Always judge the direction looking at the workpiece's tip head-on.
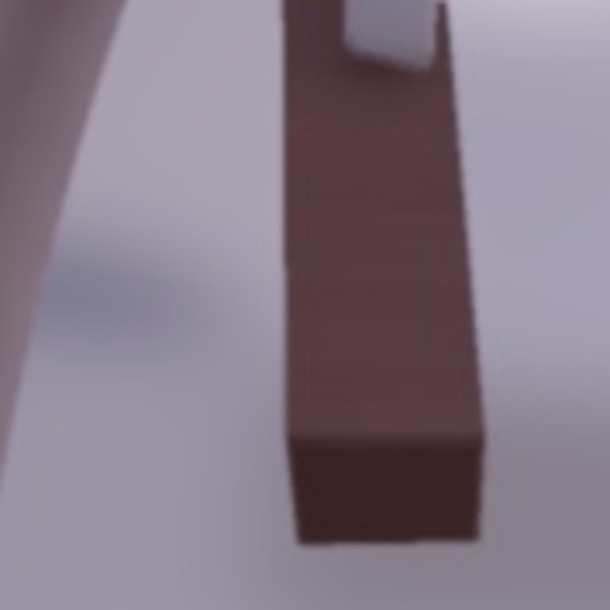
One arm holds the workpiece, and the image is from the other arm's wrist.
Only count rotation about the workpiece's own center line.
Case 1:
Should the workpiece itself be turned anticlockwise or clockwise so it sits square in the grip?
clockwise
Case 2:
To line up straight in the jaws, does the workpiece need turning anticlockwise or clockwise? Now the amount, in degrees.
clockwise, 11 degrees
